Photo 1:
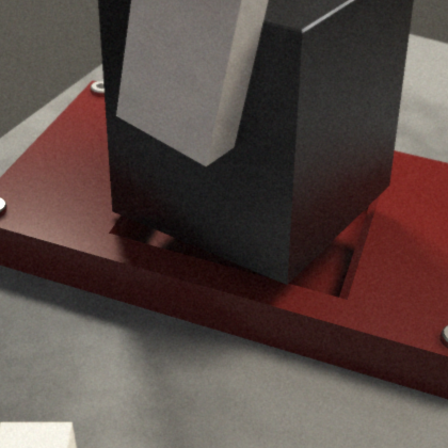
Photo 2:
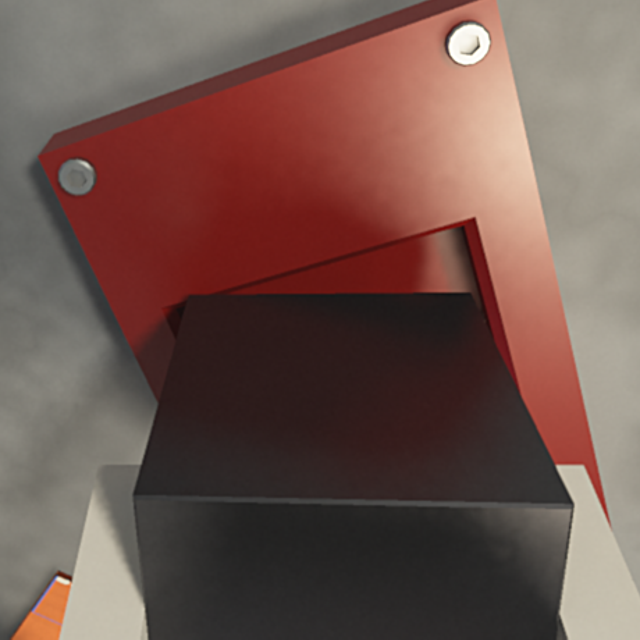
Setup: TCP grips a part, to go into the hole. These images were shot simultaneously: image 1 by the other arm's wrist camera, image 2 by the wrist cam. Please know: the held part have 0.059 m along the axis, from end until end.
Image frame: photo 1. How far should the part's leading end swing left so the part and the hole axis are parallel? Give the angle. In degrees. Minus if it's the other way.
5
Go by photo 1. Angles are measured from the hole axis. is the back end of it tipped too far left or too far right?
left
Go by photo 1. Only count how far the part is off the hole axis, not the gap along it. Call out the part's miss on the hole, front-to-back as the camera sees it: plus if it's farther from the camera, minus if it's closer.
-6.1 mm
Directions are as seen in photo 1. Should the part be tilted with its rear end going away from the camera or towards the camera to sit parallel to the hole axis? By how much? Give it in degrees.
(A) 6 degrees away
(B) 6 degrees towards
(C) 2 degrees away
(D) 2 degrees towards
D
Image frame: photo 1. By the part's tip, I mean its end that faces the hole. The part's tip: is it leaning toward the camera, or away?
toward
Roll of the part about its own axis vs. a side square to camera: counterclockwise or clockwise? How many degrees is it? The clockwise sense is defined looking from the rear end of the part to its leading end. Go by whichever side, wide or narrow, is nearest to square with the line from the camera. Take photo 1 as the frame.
clockwise, 32 degrees
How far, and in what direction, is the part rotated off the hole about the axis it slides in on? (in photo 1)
17 degrees clockwise
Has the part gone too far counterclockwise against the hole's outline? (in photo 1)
No
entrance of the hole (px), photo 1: [257, 199]
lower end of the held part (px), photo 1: [252, 199]
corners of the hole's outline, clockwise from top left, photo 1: [191, 126], [379, 171], [340, 292], [119, 230]
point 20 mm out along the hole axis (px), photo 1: [266, 132]
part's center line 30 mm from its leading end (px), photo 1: [256, 91]
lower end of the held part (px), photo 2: [326, 411]
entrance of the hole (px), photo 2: [356, 391]
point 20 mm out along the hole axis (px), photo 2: [365, 460]
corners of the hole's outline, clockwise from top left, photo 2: [174, 313], [466, 229], [528, 465], [268, 521]
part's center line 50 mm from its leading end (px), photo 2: [340, 610]
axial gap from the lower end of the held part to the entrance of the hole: 3.9 mm
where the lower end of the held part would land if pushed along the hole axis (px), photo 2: [325, 399]
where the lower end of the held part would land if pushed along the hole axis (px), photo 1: [250, 212]
